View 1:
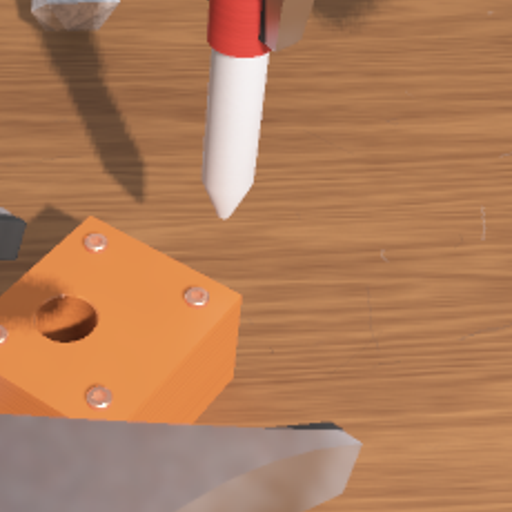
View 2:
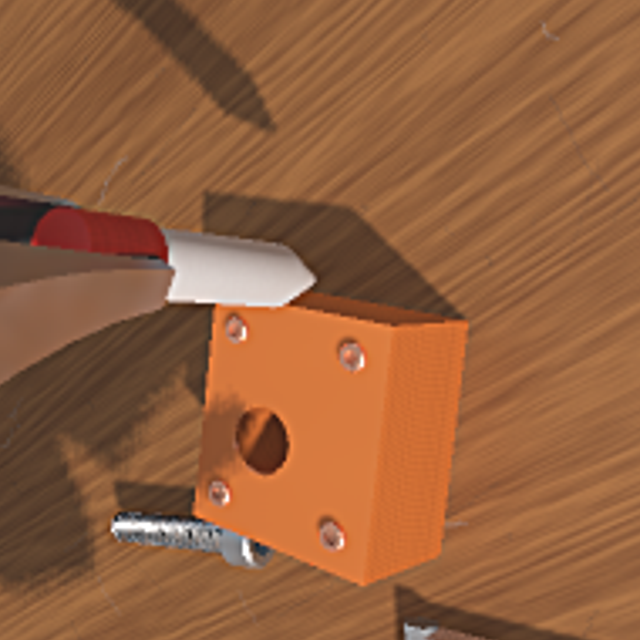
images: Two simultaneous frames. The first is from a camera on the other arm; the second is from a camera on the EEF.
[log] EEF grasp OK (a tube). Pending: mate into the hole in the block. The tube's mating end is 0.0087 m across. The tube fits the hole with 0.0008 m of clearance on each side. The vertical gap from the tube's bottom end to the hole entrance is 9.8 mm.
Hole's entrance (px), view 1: [66, 317]
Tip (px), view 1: [223, 214]
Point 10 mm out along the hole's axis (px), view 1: [63, 276]
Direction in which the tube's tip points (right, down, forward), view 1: [-0.02, 0.71, 0.70]
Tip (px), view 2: [308, 278]
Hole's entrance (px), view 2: [260, 440]
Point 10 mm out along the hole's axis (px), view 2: [219, 448]
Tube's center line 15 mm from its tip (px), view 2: [239, 271]
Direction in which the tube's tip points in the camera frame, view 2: [0.73, 0.09, 0.68]
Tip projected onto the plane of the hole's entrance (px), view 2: [347, 278]
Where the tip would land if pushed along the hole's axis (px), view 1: [220, 255]
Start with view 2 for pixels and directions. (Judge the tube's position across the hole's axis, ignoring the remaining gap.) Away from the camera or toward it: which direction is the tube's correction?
Away from the camera.
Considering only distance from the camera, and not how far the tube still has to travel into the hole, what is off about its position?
It is too close to the camera
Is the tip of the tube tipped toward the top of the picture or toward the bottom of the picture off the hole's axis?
Down
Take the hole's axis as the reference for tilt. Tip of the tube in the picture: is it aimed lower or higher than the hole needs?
lower
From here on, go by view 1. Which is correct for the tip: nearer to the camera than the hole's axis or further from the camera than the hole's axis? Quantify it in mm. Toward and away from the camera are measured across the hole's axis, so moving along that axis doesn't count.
15.2 mm further
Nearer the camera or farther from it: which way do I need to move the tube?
Nearer the camera.
